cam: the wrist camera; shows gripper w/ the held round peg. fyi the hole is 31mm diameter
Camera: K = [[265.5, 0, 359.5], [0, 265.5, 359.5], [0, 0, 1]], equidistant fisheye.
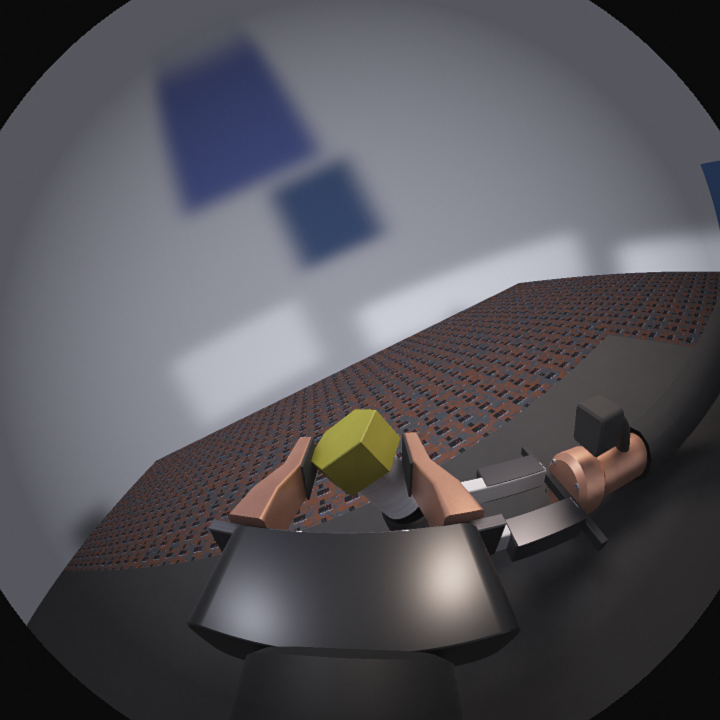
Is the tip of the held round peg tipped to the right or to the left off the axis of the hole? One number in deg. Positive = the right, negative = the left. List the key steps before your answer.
Tip at (405, 500)
50 mm back along its center line: (355, 451)
If it were straight, that would be at (380, 438)
The difference has a component of 29.1 px to the left
At about 1.86 px/mm, that's 29.1 / 1.86 = 15.6 mm
Its back end leans asin(15.6 / 50) = 18° that way, so its tip points to the right
So: 18
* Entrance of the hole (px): (408, 505)
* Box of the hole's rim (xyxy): [384, 488, 431, 523]
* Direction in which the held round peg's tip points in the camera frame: [0.62, 0.76, 0.19]
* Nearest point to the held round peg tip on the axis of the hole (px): (405, 500)
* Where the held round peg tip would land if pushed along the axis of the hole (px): (408, 505)
